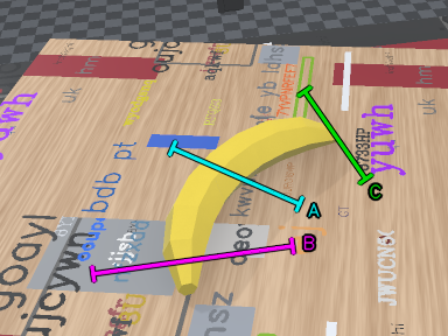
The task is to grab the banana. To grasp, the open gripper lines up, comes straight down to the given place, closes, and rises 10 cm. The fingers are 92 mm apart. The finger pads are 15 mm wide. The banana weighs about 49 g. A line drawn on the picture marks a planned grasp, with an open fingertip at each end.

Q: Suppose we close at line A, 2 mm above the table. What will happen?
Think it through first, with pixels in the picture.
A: Open fingertips: (172, 148) and (299, 204)
Way in: clear.
The fingers overlap it by 20 mm from their tips.
Width at the pads: 26 mm
Once gripped, the pads press on it head-on.
Weight: about 49 g
Center of mass: (233, 178), 11 mm horizontally from the middle of where it's gripped
The pads can hold that.
Answer: It's held firmly, and lifts cleanly.
